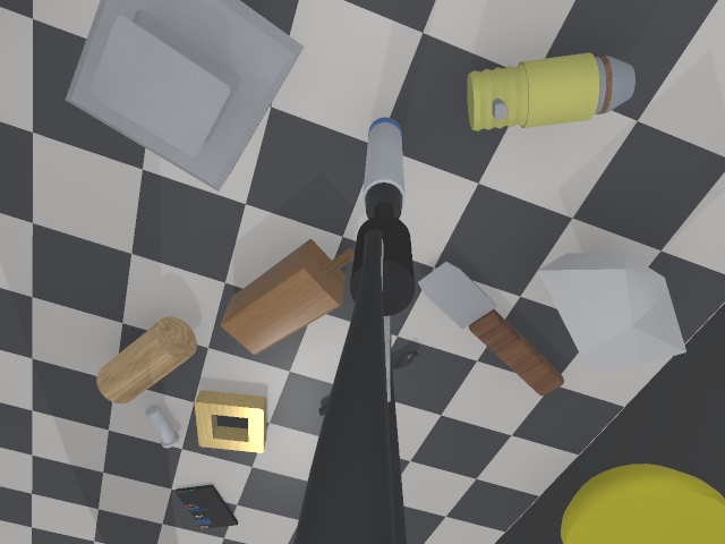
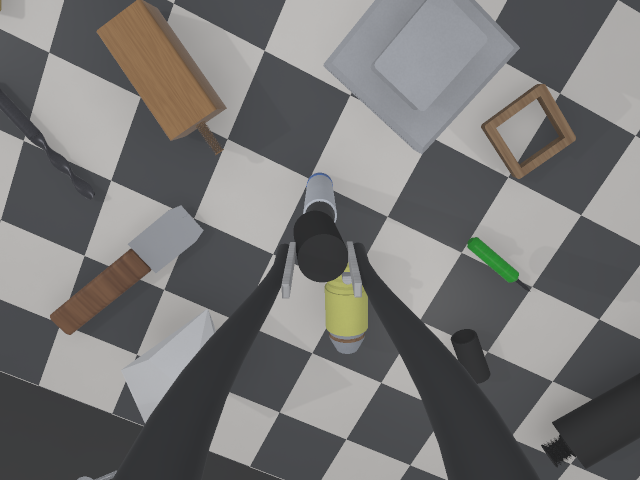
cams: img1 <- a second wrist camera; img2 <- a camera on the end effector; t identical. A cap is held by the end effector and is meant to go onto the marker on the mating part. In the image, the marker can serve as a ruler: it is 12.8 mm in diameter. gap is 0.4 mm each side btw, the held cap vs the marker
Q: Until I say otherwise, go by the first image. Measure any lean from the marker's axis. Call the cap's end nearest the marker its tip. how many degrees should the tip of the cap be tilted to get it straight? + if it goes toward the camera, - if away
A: +6°
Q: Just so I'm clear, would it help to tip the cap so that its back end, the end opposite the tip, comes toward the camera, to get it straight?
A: No
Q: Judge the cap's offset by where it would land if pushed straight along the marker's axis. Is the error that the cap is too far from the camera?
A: Yes
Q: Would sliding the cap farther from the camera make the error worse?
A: Yes
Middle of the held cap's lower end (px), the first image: (383, 239)
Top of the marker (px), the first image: (383, 218)
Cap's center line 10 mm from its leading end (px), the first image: (383, 254)
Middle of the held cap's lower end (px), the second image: (314, 231)
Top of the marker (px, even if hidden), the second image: (320, 224)
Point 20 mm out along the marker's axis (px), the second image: (320, 239)
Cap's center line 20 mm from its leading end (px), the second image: (320, 248)
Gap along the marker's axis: 9.8 mm
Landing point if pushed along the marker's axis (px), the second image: (314, 224)
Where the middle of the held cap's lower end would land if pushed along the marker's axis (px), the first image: (383, 224)
